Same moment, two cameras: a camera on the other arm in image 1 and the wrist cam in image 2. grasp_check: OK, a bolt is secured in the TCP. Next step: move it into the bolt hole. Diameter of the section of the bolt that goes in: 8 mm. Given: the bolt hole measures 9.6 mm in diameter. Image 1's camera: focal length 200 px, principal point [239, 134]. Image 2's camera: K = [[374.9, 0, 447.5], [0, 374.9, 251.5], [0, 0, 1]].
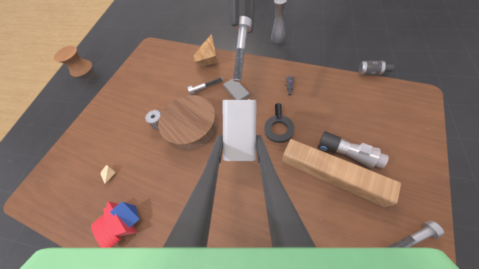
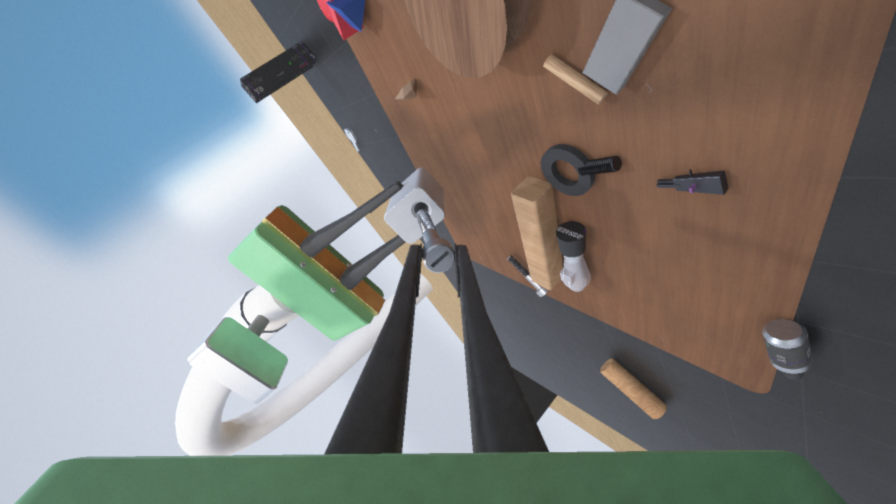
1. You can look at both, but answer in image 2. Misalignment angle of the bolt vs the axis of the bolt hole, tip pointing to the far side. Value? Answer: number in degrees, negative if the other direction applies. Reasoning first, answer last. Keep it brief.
Tip at [422, 215]
50 mm back along its center line: [437, 252]
If it were straight, that would be at [418, 254]
The difference has a component of 2.5 px to the near side
At about 1.86 px/mm, that's 2.5 / 1.86 = 1.3 mm
Its back end leans asin(1.3 / 50) = 1° that way, so its tip points to the far side
Answer: 1
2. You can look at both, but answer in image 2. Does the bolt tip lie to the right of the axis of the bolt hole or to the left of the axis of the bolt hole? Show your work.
Tip at [422, 215], bolt hole at [421, 210]
Gap along the axis ≈ 18.9 mm
Pushed straight in, it lands at [423, 204]
Its miss has a component of 2.0 px right
Scale that way ≈ 1.56 px/mm
Offset = 2.0 / 1.56 = 1.3 mm
Answer: right
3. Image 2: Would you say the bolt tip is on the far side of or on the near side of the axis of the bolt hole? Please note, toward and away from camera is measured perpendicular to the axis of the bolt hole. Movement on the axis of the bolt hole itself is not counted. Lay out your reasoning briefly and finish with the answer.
Image 2: tip at [422, 215], bolt hole at [421, 210]
Image 1: tip at [237, 80], bolt hole at [238, 101]
Let g be the gap along the axis, d the offset away from image 2's camera, and s the offset to the right in image 2
s ≈ 1.3 mm
In image 2 it looks 2.9 mm out along the axis: 0.36 g + 0.93 d - 0.01 s = 2.9
In image 1 it looks 18.7 mm out along the axis: 1.0 g + 0.04 d - 0.03 s = 18.7
Solving: g = 18.9 mm, d = -4.2 mm
Answer: near side
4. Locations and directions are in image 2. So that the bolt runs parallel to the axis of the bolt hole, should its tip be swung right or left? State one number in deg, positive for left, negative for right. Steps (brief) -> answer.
Tip at [422, 215]
50 mm back along its center line: [437, 252]
If it were straight, that would be at [418, 254]
The difference has a component of 18.4 px right
At about 2.1 px/mm, that's 18.4 / 2.1 = 8.8 mm
Its back end leans asin(8.8 / 50) = 10° that way, so its tip points left
Answer: -10
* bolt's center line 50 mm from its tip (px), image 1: [243, 27]
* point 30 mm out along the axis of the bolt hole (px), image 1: [238, 67]
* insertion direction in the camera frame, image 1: [0.00, 0.99, 0.11]
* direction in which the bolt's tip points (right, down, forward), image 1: [-0.11, 0.99, -0.02]
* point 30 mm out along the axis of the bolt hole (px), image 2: [419, 228]
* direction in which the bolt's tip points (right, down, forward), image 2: [-0.20, -0.44, 0.87]
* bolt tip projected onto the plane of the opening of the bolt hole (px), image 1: [237, 101]
